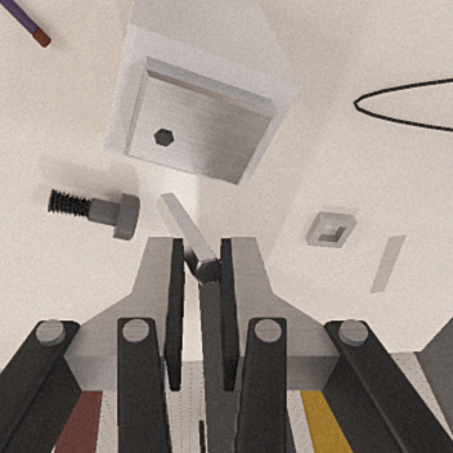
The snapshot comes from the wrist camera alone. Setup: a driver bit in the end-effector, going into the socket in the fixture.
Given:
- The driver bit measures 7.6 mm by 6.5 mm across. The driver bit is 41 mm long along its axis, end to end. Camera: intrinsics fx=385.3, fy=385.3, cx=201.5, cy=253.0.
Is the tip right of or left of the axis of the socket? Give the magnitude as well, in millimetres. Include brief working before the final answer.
Tip at (167, 202), socket at (164, 137)
Gap along the axis ≈ 36.5 mm
Pushed straight in, it lands at (167, 138)
Its miss has a component of 3.4 px right
Scale that way ≈ 2.7 px/mm
Offset = 3.4 / 2.7 = 1.3 mm
Answer: 1.3 mm right
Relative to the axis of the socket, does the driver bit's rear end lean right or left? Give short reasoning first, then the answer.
Tip at (167, 202)
30 mm back along its center line: (194, 248)
If it were straight, that would be at (167, 278)
The difference has a component of 26.8 px right
At about 3.99 px/mm, that's 26.8 / 3.99 = 6.7 mm
Its rear end leans asin(6.7 / 30) = 13° that way, so its tip points left
Answer: Right
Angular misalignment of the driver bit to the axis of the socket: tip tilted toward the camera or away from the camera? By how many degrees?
18° away
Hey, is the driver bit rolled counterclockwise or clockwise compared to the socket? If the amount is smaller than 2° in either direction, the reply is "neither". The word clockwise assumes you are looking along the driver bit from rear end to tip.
Counterclockwise
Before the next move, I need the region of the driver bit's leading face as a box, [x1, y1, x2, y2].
[157, 193, 176, 211]
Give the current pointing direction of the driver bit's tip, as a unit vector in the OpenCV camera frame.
[-0.30, -0.49, 0.82]
